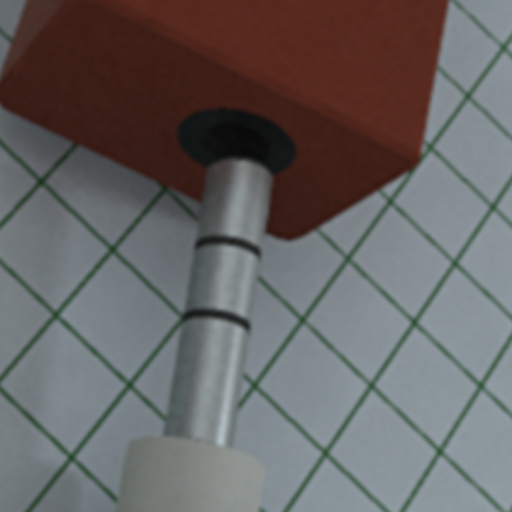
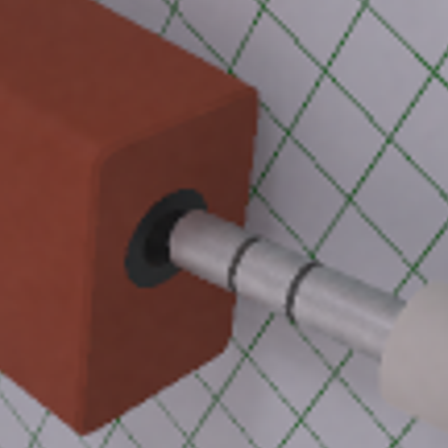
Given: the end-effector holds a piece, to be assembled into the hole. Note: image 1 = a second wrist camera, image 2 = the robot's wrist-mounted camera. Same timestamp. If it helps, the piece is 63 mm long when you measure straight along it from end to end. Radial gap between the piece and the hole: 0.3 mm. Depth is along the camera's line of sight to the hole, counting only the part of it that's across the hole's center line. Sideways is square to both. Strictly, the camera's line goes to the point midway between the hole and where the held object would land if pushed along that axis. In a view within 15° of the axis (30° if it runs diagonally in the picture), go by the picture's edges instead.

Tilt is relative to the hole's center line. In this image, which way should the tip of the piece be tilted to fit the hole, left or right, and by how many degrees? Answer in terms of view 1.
Right, 4.5 degrees

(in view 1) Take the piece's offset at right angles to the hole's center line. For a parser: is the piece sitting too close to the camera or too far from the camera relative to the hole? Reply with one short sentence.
It is too far from the camera.

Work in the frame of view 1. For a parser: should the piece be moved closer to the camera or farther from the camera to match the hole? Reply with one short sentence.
It should be moved closer to the camera.

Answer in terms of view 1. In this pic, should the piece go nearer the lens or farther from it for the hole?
Nearer

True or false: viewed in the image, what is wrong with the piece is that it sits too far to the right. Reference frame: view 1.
True

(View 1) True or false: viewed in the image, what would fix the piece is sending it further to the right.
False

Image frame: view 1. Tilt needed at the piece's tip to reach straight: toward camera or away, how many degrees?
Away, 5.0°

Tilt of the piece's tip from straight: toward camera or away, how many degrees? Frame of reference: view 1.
Toward, 5.0°

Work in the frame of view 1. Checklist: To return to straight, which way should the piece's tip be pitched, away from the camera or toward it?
The tip should be pitched 5.0° away from the camera.
